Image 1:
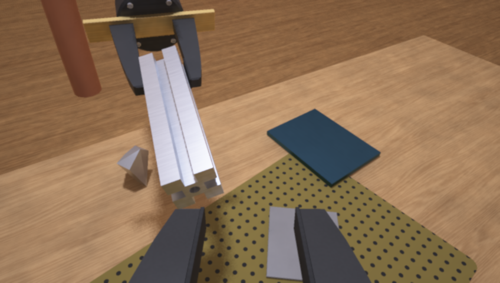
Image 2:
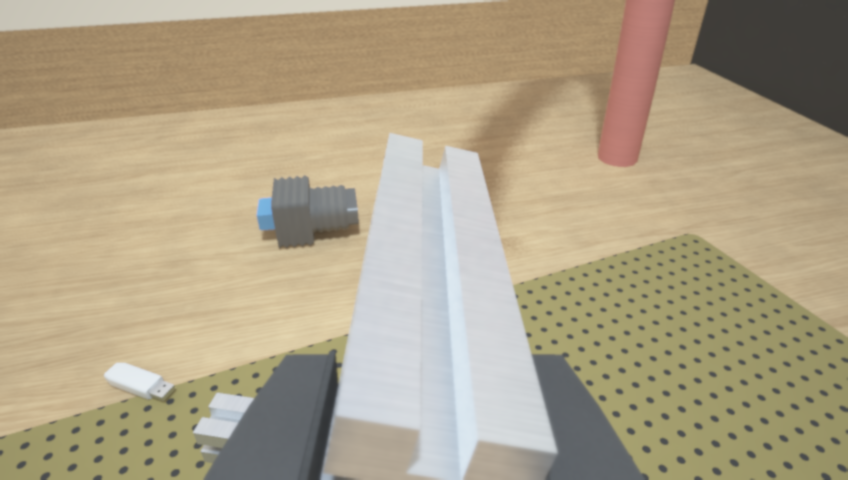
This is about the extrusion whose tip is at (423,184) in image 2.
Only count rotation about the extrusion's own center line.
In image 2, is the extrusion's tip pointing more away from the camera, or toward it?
away
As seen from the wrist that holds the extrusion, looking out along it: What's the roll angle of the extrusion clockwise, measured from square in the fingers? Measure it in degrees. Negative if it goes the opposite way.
13
